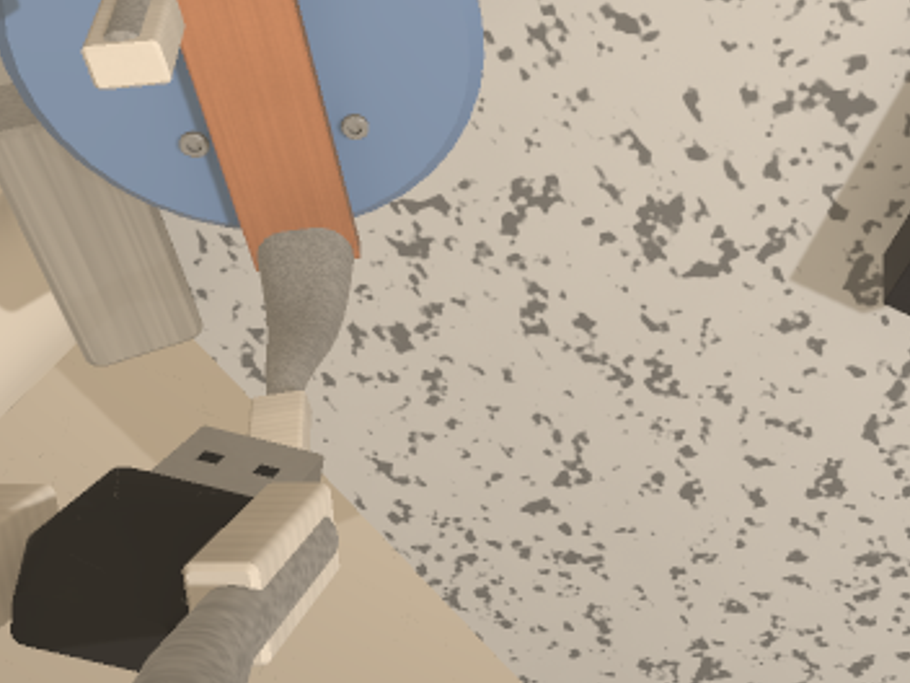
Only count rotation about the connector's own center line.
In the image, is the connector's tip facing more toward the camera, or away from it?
away

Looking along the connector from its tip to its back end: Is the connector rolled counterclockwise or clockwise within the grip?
counterclockwise

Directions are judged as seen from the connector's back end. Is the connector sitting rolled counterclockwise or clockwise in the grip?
clockwise
